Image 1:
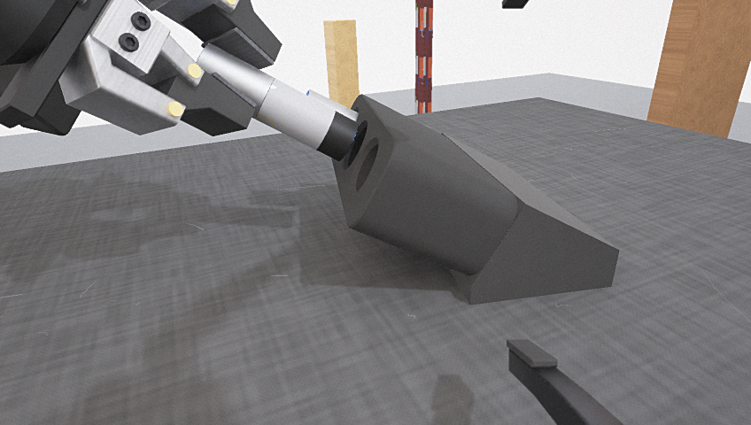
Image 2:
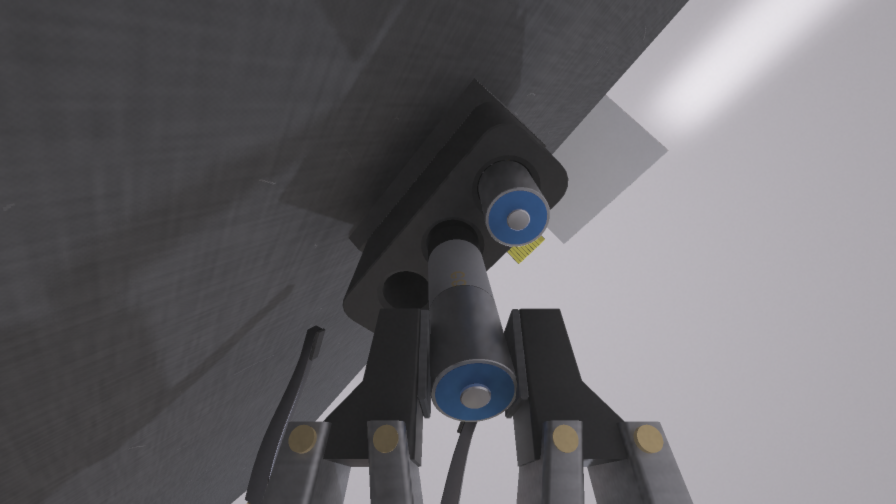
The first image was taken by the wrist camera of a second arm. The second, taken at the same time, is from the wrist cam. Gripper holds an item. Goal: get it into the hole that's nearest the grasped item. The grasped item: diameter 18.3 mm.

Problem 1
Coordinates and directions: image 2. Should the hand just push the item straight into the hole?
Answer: Not yet. Tilt the item's rear end 3.2° to the left, pivoting on its leading end. Then push it straight in.
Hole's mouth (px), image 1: [354, 145]
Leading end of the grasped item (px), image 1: [348, 142]
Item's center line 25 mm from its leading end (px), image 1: [294, 114]
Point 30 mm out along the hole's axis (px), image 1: [288, 114]
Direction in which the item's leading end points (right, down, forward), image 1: [0.86, 0.41, 0.29]
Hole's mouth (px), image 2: [452, 246]
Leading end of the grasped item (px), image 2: [453, 248]
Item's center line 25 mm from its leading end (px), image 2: [459, 287]
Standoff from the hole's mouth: 2.7 mm
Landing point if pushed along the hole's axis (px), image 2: [453, 245]
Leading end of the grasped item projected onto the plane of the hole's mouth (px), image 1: [354, 145]
